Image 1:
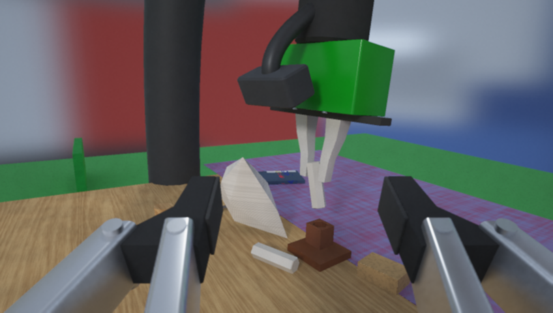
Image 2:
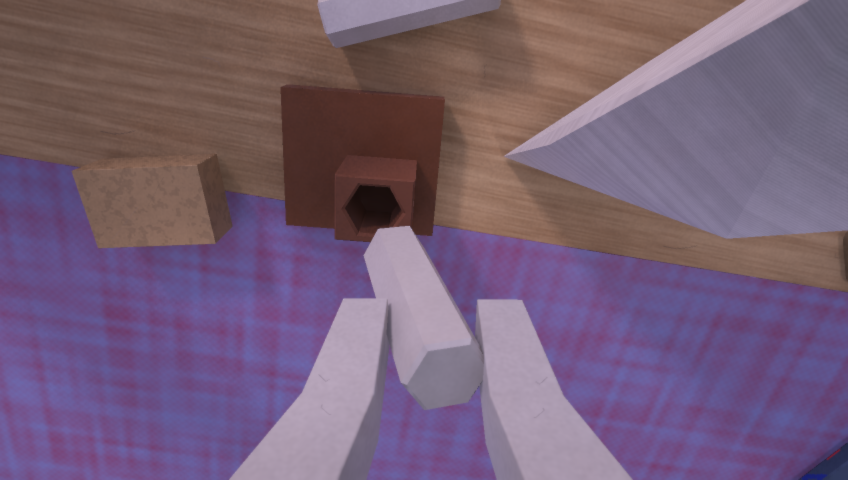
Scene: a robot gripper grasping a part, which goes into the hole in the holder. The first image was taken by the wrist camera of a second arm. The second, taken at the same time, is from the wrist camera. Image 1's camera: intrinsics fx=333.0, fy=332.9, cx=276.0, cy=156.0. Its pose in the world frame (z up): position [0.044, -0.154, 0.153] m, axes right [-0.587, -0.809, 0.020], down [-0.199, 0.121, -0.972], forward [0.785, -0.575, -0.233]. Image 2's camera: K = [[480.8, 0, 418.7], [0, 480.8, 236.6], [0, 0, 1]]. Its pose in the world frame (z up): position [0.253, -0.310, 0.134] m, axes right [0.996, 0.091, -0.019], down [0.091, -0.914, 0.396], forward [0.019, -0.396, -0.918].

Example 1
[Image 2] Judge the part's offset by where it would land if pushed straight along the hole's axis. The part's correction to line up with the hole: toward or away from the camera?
Toward
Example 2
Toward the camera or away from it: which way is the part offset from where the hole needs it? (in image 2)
Away
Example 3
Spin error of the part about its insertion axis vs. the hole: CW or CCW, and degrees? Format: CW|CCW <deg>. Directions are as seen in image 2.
CCW 4.7
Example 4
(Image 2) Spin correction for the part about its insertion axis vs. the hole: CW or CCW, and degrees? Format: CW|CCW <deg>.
CW 4.7
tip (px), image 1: [319, 207]
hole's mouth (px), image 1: [320, 223]
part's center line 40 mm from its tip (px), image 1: [313, 163]
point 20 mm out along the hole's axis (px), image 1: [321, 203]
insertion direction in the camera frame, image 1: [-0.02, 0.97, 0.23]
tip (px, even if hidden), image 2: [394, 250]
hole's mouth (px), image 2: [373, 211]
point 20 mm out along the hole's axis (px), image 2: [363, 245]
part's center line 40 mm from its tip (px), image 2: [445, 369]
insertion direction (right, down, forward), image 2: [0.02, -0.40, 0.92]
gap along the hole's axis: 13.0 mm
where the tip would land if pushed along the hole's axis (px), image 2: [397, 228]
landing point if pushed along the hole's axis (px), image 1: [318, 220]
